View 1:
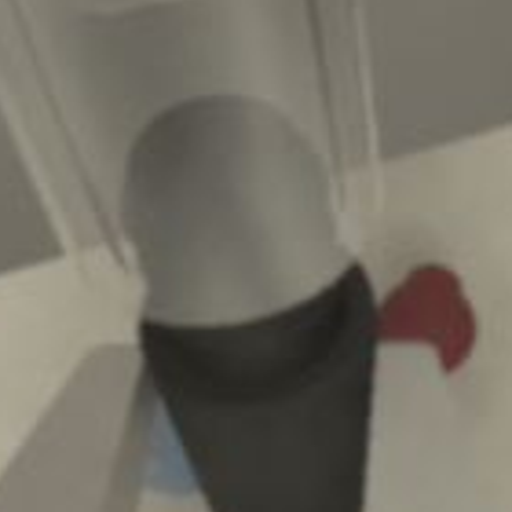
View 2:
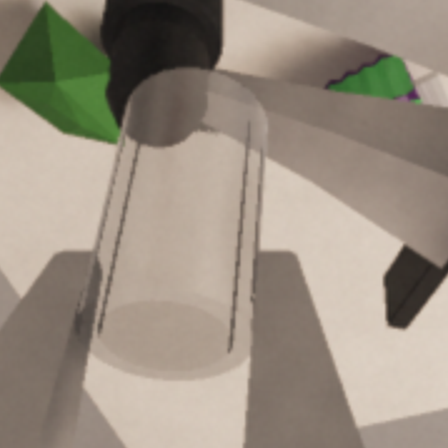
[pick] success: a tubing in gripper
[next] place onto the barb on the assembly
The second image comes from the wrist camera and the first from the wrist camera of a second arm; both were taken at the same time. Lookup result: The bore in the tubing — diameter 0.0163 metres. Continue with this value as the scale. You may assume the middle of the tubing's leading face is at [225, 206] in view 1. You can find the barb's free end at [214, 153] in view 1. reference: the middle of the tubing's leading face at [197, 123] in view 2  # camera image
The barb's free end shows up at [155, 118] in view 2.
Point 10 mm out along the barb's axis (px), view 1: [185, 45]
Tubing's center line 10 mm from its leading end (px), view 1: [193, 89]
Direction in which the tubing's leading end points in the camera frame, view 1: [0.02, 0.63, 0.78]
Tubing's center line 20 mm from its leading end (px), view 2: [183, 222]
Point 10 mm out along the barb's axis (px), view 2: [151, 164]
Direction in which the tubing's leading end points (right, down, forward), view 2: [0.00, -0.79, 0.62]
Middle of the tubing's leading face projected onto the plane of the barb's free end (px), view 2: [197, 117]
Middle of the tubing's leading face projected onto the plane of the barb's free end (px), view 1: [229, 218]

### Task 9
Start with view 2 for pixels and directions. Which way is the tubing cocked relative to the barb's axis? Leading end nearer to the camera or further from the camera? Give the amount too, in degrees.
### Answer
Nearer, 1°

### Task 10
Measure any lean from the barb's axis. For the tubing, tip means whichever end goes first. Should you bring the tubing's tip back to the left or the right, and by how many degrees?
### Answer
The left, 4°
